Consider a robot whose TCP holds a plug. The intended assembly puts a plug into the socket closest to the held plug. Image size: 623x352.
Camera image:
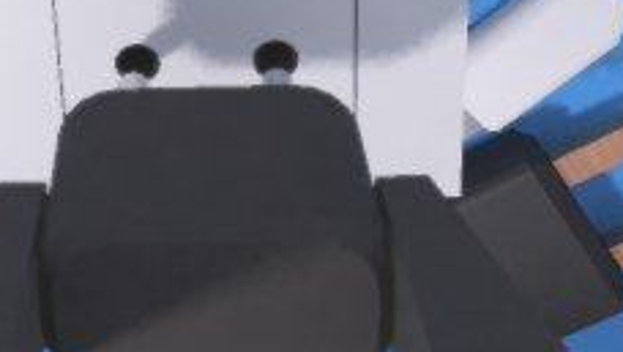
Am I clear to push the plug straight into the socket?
Yes. It's lined up and straight, so push it straight in.
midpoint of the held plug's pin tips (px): [204, 82]
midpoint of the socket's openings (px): [206, 62]
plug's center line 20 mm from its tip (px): [208, 174]
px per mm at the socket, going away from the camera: 6.3
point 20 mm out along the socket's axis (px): [210, 147]
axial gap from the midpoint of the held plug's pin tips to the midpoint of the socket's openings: 5.8 mm
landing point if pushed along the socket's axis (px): [203, 60]
